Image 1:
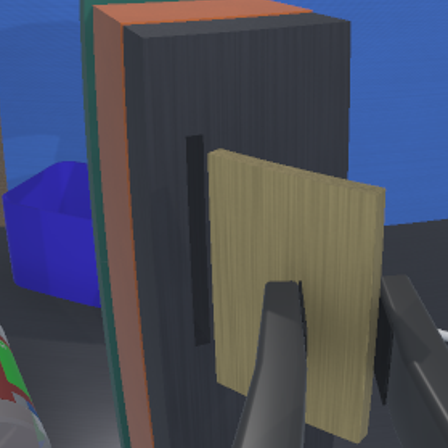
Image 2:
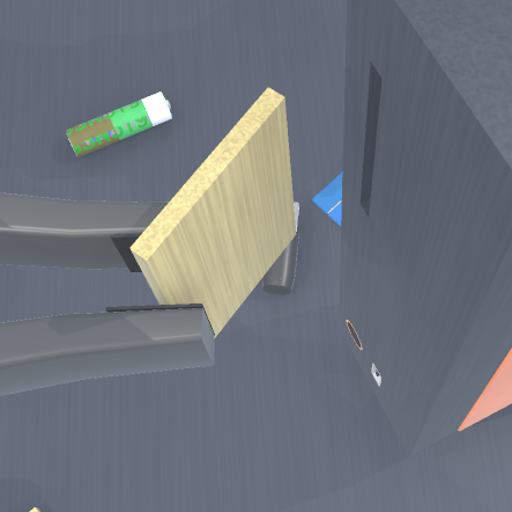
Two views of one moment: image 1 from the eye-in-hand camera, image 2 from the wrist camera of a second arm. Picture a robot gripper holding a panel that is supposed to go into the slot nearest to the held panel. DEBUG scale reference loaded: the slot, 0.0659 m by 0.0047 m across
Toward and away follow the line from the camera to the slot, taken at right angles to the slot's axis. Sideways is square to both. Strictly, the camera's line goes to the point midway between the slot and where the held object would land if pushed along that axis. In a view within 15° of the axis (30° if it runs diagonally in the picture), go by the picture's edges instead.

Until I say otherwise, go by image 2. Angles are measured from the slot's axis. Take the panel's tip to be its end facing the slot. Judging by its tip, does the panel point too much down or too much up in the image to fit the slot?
up
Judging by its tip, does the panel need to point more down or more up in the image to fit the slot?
down
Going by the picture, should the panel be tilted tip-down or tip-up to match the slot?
tip-down
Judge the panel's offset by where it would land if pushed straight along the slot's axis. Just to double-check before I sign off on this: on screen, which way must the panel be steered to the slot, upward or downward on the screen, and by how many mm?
Downward, 4 mm
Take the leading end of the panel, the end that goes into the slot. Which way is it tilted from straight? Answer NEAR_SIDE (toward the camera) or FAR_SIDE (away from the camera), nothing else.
FAR_SIDE
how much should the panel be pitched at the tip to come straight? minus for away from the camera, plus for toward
+13°
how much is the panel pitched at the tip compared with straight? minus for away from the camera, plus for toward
-13°
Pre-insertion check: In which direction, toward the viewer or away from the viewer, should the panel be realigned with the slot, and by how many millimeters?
Away from the viewer, 2 mm
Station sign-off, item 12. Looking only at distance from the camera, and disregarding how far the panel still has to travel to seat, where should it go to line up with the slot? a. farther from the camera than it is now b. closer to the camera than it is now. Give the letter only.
a
